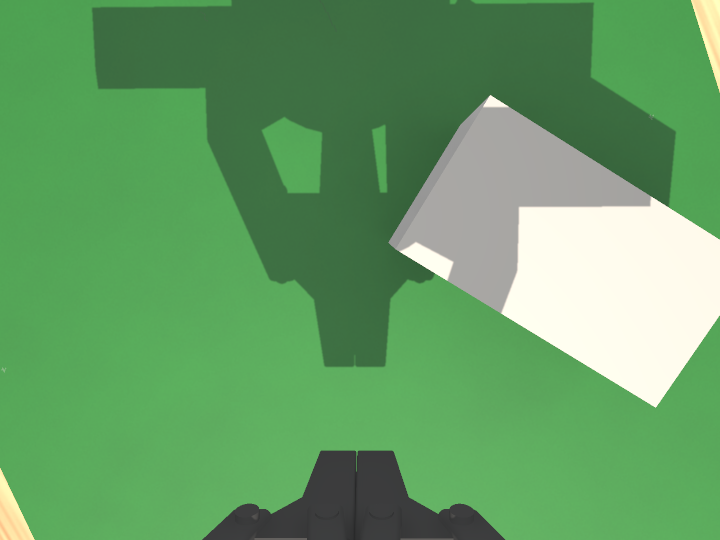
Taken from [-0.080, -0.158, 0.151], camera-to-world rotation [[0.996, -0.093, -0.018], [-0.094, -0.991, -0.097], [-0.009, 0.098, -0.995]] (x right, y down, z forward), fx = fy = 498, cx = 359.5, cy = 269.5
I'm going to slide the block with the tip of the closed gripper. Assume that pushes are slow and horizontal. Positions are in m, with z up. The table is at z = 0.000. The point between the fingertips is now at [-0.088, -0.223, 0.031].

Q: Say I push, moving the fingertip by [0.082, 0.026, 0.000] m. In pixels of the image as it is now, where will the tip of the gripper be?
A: [680, 355]

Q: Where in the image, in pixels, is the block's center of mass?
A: [547, 251]

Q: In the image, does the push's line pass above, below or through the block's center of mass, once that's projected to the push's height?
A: Below it

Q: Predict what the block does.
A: It slides, and turns counterclockwise by about 30° (seen from above).
